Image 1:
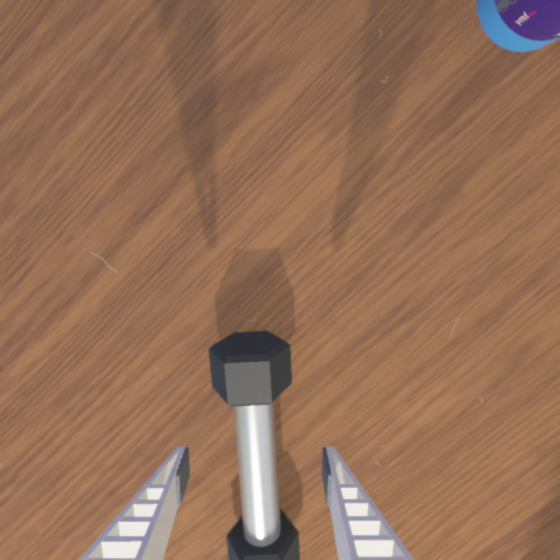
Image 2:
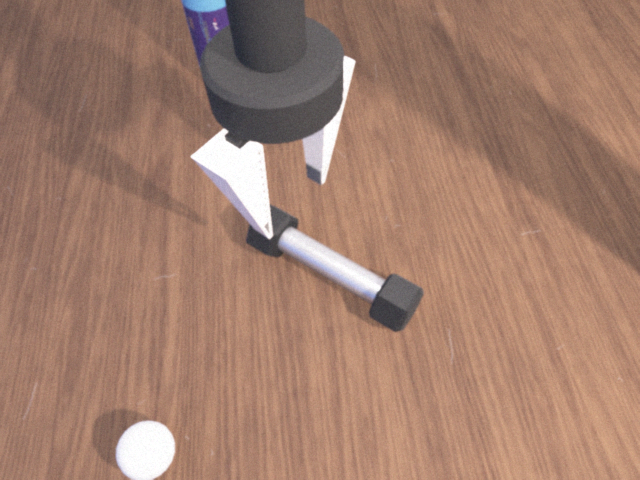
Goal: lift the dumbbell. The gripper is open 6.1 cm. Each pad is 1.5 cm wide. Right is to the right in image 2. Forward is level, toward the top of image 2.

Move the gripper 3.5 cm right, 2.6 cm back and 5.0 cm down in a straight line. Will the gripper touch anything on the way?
No
